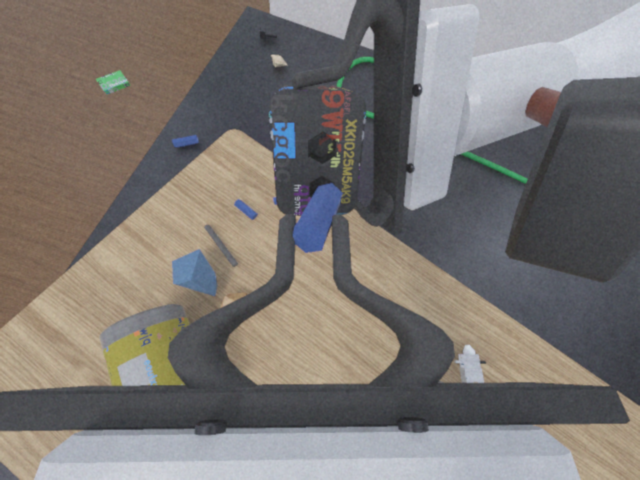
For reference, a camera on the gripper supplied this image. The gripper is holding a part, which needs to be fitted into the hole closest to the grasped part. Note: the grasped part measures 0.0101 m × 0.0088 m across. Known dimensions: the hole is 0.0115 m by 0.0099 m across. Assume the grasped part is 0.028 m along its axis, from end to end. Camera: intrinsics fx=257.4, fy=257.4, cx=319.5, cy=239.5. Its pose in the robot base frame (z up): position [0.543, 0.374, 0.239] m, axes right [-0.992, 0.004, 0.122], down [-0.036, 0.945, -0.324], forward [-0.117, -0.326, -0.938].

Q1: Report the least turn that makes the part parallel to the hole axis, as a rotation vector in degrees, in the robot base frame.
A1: [4, -11, 14]

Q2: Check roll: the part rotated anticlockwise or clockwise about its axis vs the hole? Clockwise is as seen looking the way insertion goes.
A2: clockwise

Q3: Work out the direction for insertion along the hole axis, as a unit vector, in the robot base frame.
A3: [0.00, -0.79, -0.62]

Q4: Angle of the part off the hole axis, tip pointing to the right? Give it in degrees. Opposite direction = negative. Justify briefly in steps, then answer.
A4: Tip at [329, 196]
20 mm back along its center line: [315, 224]
If it were straight, that would be at [336, 223]
The difference has a component of 20.8 px to the left
At about 3.4 px/mm, that's 20.8 / 3.4 = 6.1 mm
Its rear end leans asin(6.1 / 20) = 18° that way, so its tip points to the right
Final answer: 18

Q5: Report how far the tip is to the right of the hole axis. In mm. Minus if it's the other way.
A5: 2.2

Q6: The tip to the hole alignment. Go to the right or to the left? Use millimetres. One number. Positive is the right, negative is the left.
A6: -2.2

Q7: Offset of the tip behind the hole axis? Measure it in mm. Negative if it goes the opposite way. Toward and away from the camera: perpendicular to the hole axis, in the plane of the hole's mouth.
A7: -3.2

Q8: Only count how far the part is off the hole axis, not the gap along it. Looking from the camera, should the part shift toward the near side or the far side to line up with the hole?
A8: Far side

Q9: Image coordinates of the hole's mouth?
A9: [321, 190]

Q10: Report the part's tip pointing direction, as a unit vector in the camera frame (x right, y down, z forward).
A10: [0.23, -0.56, 0.80]

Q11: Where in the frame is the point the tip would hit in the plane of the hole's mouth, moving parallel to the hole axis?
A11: [325, 182]
